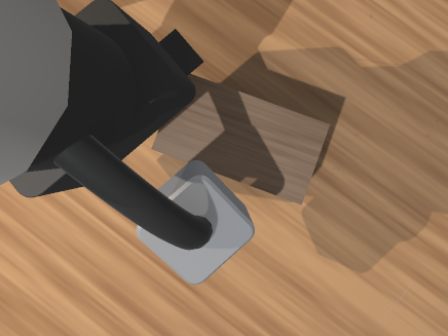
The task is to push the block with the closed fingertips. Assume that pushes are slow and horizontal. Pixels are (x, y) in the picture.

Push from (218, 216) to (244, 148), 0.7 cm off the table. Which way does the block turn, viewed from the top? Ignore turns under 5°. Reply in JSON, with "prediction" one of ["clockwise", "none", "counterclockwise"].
{"prediction": "none"}
